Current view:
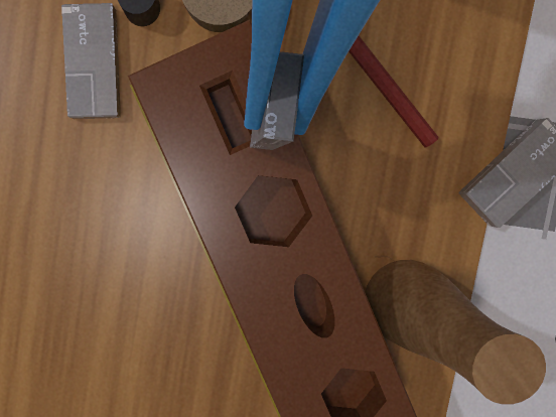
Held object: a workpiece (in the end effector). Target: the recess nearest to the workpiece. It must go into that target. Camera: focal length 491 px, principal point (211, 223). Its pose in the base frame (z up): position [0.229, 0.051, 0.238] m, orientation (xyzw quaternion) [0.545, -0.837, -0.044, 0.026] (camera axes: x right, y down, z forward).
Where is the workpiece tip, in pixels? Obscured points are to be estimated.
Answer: (264, 117)
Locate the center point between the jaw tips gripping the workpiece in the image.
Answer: (275, 111)
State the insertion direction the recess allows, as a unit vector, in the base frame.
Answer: [0.00, 0.00, -1.00]
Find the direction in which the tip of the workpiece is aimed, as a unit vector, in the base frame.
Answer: [0.00, 0.00, -1.00]
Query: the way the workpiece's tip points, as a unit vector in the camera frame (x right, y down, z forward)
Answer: [0.00, -0.10, 0.99]
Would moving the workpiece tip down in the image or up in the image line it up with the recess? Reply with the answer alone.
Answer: Up
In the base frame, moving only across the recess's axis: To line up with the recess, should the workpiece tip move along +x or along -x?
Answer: +x
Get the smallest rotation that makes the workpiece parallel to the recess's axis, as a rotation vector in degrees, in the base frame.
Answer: [0, 0, 0]
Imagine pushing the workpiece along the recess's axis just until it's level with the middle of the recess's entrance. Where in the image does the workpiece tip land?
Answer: (264, 118)
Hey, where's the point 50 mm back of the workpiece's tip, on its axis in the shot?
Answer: (283, 96)
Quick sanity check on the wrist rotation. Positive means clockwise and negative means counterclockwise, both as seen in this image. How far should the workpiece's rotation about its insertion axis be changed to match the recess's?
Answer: -30°
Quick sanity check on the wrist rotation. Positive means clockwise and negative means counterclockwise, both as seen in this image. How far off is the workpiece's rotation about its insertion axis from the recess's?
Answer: 30°
